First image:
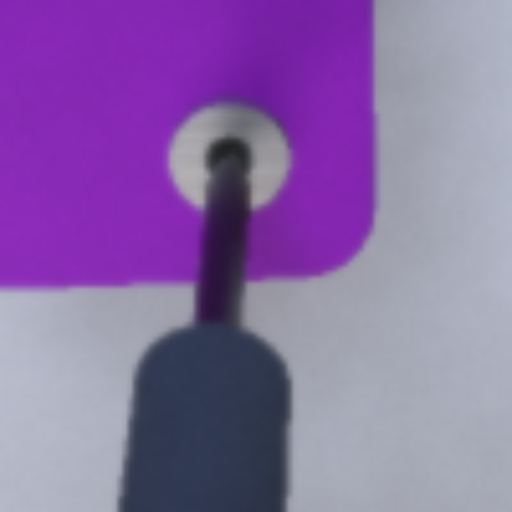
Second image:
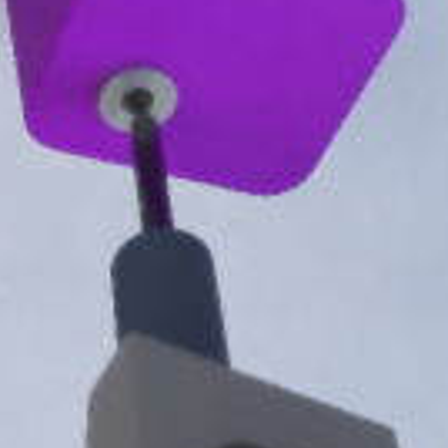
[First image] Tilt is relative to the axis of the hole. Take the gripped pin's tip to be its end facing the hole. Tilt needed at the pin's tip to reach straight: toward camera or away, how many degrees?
Away, 7°

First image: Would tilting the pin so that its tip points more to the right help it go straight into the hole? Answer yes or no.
no

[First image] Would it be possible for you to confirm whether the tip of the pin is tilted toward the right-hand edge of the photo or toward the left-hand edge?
It is tilted toward the right-hand edge.
